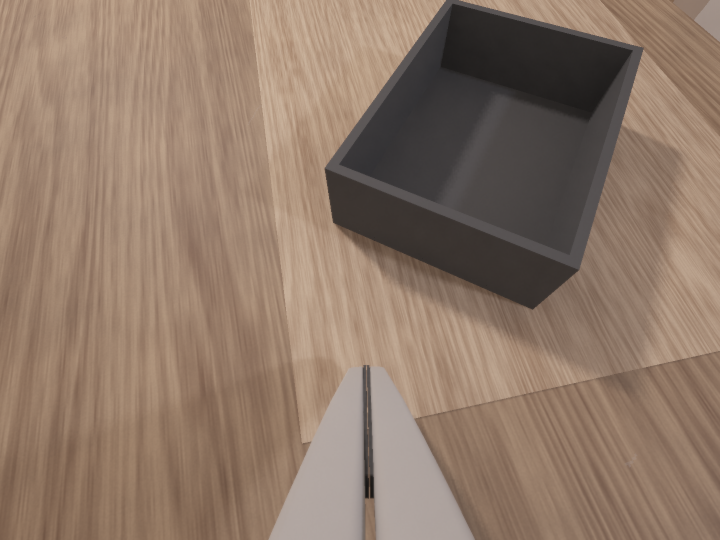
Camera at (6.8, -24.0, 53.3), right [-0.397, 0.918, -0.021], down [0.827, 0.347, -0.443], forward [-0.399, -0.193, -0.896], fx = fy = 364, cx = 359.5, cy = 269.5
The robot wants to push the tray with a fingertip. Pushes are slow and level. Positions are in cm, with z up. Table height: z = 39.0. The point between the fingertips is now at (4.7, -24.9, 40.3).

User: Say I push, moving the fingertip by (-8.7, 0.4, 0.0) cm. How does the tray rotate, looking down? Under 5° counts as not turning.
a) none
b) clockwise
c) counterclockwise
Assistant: a
